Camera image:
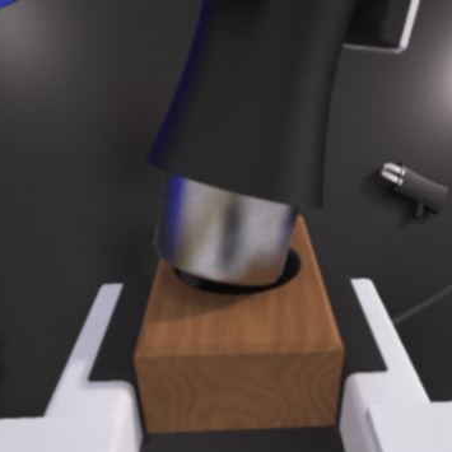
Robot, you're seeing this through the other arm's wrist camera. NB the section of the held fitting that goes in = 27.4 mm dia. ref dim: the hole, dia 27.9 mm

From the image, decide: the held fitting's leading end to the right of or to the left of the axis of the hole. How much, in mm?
Left, 4 mm
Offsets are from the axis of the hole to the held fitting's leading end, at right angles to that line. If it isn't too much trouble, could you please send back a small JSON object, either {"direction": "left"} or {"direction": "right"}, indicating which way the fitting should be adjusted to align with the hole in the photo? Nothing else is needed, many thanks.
{"direction": "right"}
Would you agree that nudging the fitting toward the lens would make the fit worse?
Yes
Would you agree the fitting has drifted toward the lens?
Yes
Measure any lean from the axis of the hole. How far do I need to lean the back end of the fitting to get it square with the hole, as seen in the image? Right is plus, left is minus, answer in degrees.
-15.1°
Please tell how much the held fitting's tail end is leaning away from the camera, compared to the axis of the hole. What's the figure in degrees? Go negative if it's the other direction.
+12.7
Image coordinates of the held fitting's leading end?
(217, 262)
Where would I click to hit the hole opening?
(237, 261)
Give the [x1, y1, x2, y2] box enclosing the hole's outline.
[176, 236, 296, 292]
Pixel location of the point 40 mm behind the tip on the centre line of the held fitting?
(265, 59)
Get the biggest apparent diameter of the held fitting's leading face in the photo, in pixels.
124 px
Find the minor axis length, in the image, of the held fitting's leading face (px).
32 px
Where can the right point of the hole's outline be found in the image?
(296, 259)
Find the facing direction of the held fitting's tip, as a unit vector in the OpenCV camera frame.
[-0.26, 0.91, 0.32]
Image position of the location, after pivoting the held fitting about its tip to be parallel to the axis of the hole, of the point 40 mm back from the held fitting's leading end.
(207, 49)
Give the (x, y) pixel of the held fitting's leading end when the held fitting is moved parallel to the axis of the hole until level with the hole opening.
(218, 280)
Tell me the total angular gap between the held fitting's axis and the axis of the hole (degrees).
19.6°
